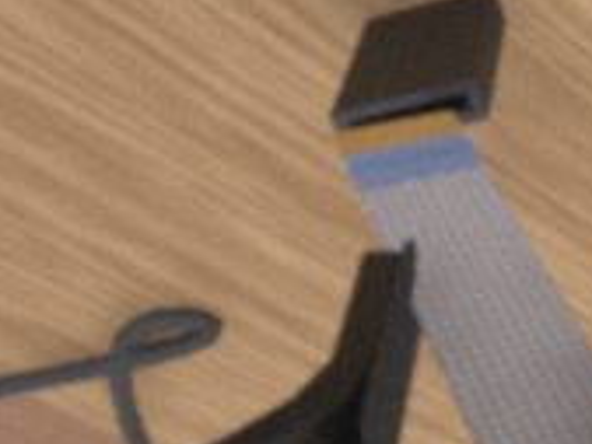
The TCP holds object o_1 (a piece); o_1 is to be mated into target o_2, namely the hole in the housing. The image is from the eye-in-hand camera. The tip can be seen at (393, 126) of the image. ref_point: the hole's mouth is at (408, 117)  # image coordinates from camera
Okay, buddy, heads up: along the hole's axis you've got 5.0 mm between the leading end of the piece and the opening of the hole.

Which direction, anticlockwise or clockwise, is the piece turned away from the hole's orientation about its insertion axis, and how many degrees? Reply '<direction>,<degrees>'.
clockwise,21
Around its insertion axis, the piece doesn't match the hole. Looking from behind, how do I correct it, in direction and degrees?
Counter-clockwise by 21°
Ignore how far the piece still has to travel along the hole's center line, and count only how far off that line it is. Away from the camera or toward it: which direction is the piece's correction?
Away from the camera.
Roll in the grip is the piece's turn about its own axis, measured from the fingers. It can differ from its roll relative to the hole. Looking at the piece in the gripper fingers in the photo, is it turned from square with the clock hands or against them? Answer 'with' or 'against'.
with
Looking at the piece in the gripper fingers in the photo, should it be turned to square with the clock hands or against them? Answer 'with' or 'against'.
against
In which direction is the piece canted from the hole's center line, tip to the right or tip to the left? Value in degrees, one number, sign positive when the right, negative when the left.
-27
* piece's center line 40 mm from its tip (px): (532, 387)
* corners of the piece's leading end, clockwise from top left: (332, 133), (451, 110), (451, 119), (333, 142)
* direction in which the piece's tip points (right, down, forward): [-0.41, -0.67, 0.62]
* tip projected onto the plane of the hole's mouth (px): (400, 102)
